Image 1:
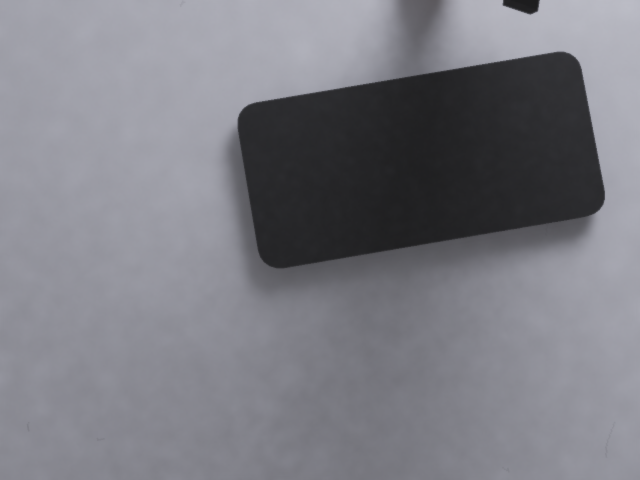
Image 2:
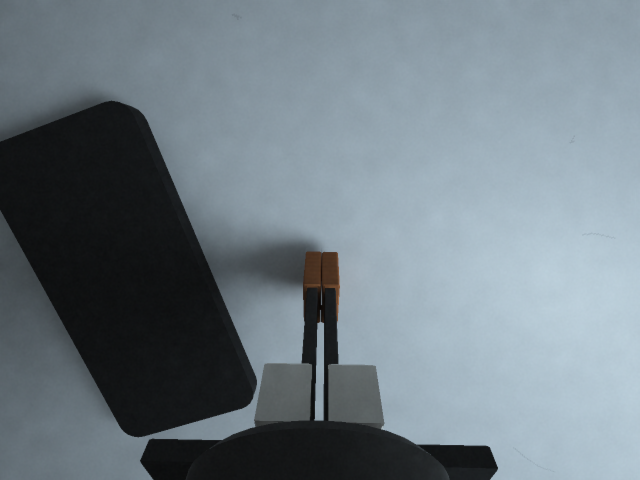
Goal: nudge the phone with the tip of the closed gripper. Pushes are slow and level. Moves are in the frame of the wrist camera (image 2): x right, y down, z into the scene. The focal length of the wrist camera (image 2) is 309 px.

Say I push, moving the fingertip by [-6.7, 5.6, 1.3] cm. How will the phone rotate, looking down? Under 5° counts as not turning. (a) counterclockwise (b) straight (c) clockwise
c

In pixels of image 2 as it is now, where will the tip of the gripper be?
[199, 370]

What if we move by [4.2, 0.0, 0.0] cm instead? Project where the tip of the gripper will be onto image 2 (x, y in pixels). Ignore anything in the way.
[404, 270]
